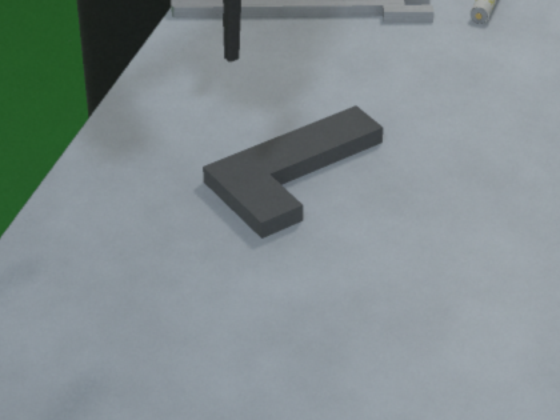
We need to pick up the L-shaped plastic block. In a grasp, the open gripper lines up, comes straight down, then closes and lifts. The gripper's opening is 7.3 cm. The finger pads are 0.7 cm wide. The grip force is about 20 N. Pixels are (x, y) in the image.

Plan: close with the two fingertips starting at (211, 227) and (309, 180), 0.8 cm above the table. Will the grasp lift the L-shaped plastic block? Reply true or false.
true
